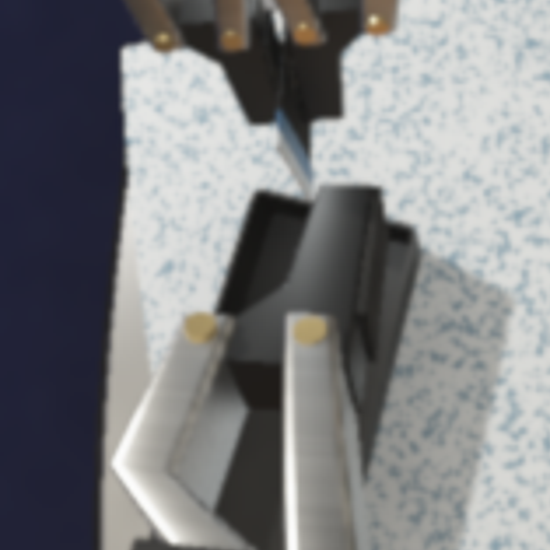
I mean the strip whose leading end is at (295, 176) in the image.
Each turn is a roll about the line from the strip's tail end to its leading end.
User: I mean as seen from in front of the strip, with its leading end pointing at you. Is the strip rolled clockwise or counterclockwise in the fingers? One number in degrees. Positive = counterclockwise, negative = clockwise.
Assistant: 9
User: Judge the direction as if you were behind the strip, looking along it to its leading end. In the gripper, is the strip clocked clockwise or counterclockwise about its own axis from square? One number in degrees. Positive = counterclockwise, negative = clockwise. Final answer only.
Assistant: -9
